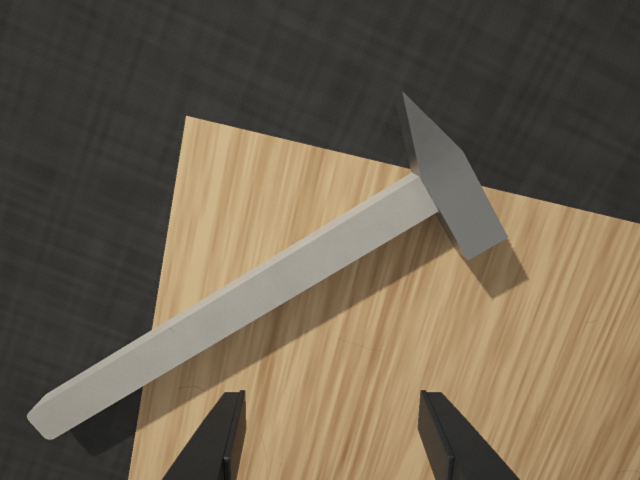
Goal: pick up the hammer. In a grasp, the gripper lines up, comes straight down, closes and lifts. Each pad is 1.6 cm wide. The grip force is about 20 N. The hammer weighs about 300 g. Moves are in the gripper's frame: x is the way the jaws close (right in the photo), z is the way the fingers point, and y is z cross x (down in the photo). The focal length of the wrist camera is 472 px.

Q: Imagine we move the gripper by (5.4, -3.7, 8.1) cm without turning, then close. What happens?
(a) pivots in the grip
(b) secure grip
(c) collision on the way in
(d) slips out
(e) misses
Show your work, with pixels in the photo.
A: Open fingertips: (371, 249) and (492, 250)
Their height above the table: 0.7 cm
Way in: a finger hits the hammer at (372, 249).
Answer: c
